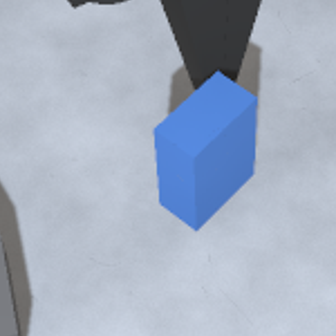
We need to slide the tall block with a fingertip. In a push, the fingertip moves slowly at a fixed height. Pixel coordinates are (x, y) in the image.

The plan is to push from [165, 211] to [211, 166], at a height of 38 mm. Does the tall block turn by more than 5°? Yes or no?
Yes
